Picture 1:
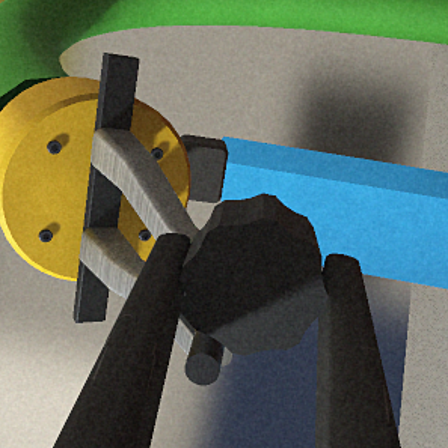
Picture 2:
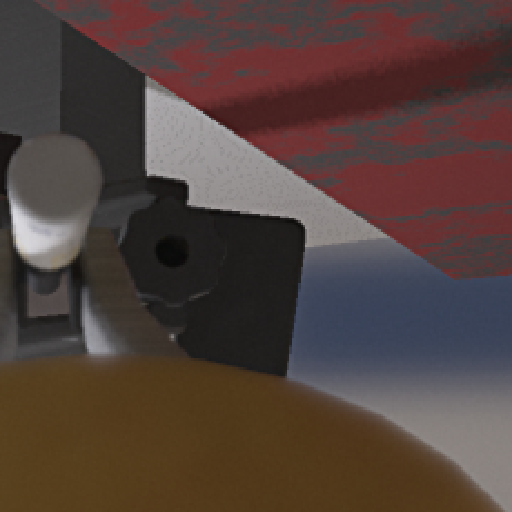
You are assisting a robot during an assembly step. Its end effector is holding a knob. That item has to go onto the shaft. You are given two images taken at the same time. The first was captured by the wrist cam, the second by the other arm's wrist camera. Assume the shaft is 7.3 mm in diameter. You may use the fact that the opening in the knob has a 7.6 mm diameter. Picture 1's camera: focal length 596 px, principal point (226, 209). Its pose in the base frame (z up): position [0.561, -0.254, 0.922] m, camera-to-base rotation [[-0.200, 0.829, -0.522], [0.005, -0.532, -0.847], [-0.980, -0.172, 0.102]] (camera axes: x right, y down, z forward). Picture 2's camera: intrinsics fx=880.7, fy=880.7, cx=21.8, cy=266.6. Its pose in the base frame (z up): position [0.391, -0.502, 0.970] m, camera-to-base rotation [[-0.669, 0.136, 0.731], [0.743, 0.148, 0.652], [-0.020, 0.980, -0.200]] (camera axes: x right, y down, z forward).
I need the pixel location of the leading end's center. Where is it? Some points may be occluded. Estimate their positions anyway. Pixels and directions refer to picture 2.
(172, 250)

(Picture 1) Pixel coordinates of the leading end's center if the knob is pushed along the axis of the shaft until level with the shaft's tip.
(256, 248)

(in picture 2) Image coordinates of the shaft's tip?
(44, 278)

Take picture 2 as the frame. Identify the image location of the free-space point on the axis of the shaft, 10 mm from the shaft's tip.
(43, 283)

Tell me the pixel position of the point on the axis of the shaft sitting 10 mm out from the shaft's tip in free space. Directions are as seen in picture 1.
(195, 397)

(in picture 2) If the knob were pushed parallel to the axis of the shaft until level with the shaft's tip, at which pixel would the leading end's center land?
(174, 248)

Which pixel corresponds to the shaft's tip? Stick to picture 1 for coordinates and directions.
(202, 369)

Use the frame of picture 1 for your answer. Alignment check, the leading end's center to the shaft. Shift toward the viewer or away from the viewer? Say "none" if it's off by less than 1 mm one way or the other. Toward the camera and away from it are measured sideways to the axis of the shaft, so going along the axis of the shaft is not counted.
Away

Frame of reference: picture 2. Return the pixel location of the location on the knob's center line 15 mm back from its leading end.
(162, 259)

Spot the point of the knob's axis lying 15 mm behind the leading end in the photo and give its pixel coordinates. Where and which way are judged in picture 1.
(254, 284)

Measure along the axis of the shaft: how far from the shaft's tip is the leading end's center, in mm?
3.1 mm

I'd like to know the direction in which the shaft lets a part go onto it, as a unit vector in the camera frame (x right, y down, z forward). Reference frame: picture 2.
[-0.01, -0.14, -0.99]

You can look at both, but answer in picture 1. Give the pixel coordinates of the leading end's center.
(255, 254)

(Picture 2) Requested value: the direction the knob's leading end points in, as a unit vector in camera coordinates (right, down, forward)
[-0.02, -0.12, -0.99]

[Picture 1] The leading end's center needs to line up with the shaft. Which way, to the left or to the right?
Left

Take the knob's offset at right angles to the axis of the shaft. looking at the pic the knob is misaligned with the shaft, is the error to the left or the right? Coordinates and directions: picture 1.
to the right
